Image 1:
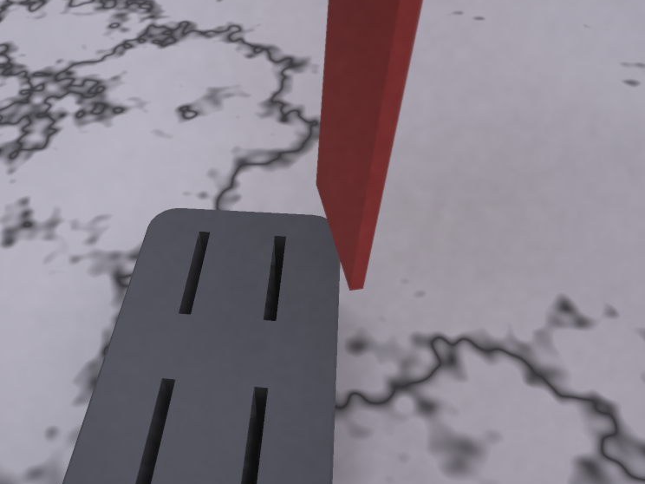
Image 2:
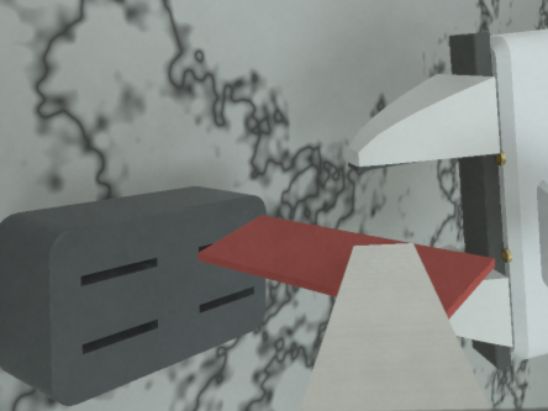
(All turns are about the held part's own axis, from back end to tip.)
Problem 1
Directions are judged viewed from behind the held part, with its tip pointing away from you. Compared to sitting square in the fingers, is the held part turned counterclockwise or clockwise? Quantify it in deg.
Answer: counterclockwise, 7°
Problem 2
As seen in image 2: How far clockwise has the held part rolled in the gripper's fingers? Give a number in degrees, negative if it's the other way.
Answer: -7
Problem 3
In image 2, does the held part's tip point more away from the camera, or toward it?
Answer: away
